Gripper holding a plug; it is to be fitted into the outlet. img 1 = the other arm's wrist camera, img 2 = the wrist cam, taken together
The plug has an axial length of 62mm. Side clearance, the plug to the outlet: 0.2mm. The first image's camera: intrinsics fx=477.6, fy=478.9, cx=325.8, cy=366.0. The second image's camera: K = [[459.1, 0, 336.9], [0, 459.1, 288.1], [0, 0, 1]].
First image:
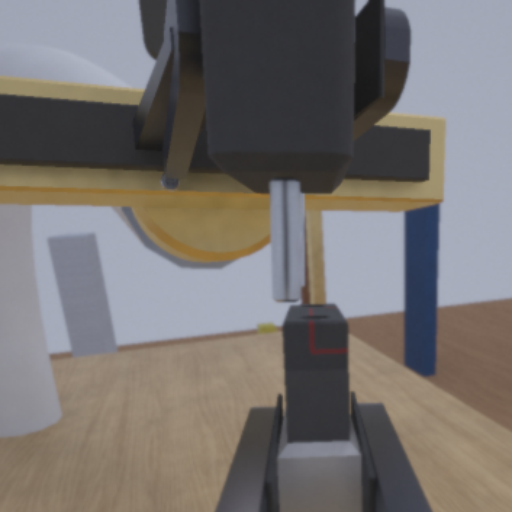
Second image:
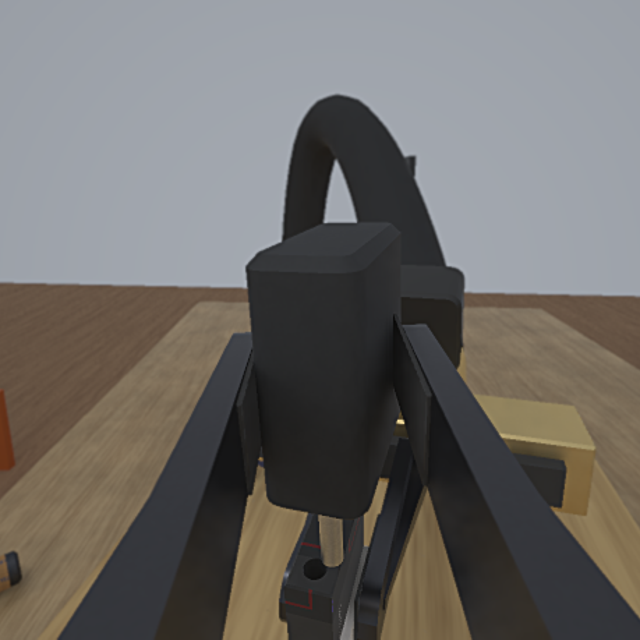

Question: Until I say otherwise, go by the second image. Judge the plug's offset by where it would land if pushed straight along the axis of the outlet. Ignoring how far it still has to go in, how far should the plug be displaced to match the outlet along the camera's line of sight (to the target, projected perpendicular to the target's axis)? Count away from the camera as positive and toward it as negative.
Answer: +1.1 mm
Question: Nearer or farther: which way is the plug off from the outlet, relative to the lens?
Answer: Nearer
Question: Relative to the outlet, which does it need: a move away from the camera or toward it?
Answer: away
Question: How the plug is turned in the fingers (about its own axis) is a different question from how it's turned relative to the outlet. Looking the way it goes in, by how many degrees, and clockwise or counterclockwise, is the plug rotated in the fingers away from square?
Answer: It's rotated 19° clockwise away from square.
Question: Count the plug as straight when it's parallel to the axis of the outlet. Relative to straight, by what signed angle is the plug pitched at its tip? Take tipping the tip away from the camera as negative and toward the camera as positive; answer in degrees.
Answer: +3°
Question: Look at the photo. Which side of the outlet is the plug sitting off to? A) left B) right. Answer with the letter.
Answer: B
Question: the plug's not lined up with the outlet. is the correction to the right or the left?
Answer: to the left
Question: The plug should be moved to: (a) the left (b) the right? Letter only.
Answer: a
